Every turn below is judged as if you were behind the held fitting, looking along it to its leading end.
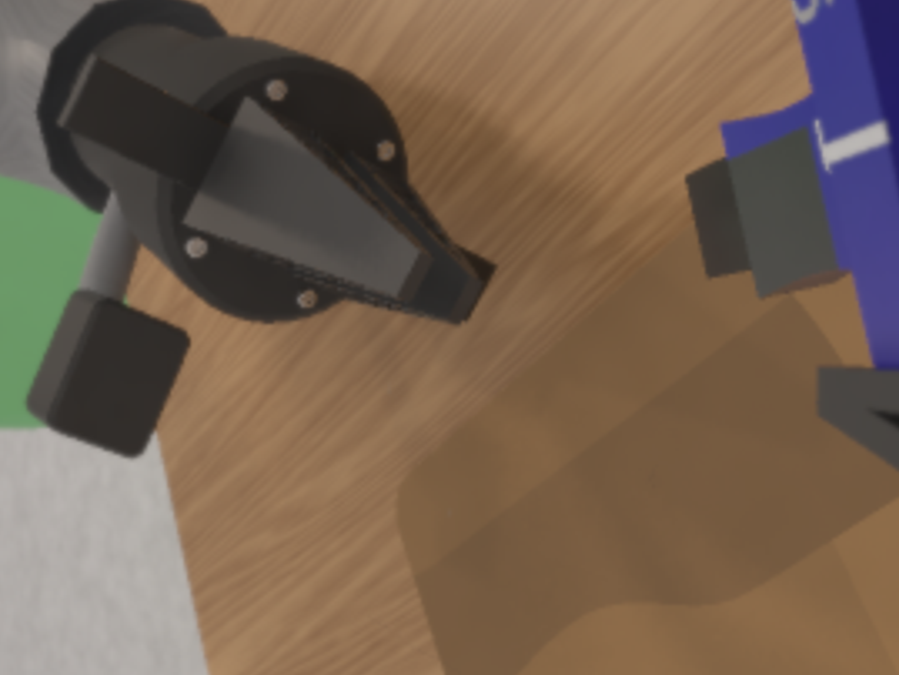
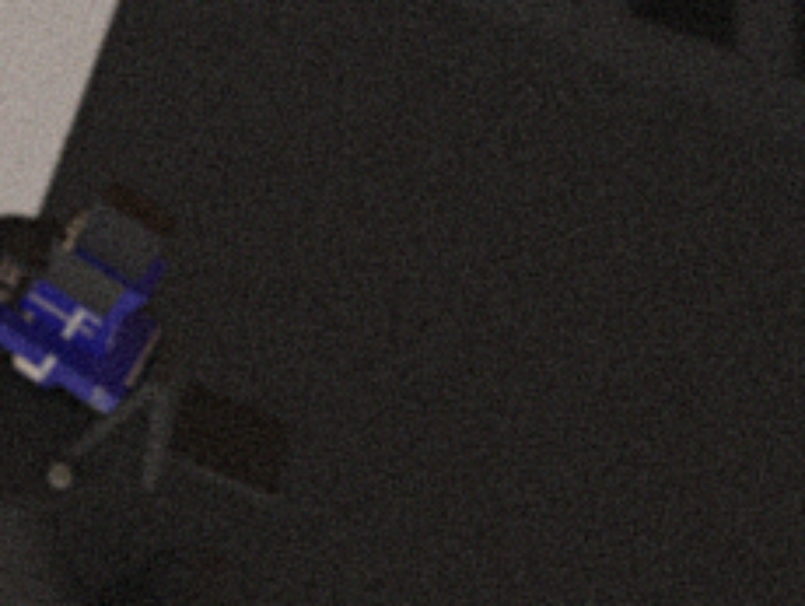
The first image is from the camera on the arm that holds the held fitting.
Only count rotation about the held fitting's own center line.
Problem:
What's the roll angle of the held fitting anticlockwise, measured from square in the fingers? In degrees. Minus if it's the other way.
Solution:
+12
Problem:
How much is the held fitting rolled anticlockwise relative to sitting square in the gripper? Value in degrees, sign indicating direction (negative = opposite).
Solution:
+12
